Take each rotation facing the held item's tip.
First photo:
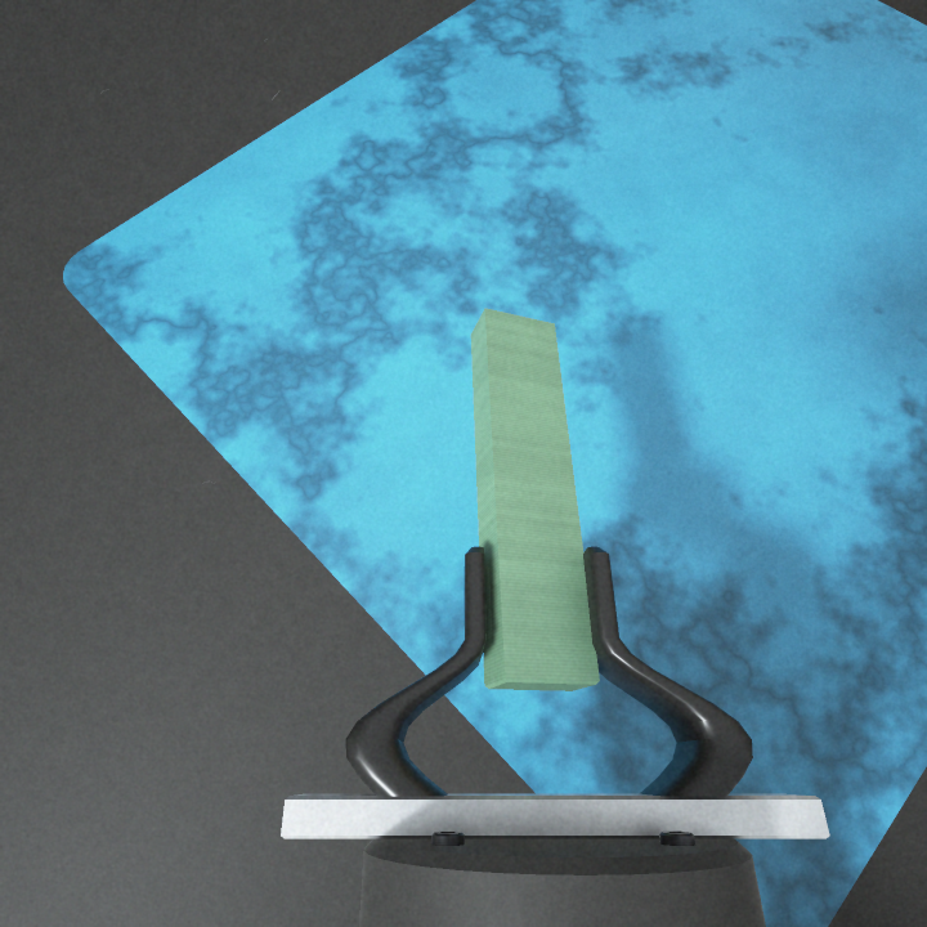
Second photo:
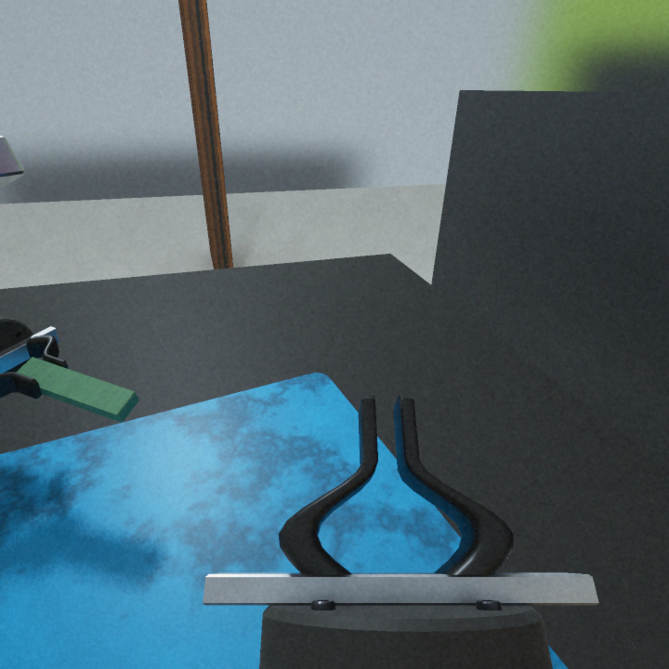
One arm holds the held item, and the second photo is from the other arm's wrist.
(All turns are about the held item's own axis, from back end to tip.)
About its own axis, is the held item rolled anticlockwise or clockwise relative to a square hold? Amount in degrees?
anticlockwise, 19°
